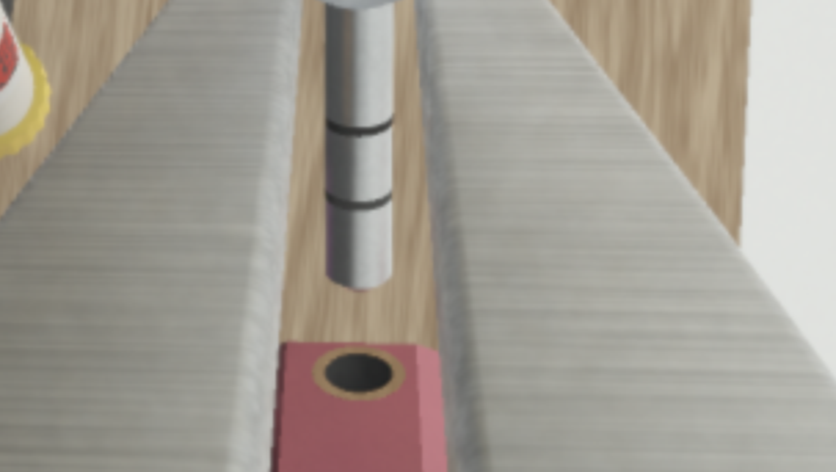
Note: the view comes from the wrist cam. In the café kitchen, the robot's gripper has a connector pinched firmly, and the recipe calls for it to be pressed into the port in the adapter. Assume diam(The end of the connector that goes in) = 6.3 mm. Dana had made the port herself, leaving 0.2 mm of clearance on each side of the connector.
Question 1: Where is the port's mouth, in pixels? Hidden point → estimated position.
[358, 373]
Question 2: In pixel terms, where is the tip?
[358, 279]
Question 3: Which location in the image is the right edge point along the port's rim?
[393, 373]
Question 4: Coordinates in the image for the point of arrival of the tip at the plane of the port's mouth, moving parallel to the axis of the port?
[358, 373]
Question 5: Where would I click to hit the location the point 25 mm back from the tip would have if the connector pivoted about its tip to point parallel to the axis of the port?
[358, 36]
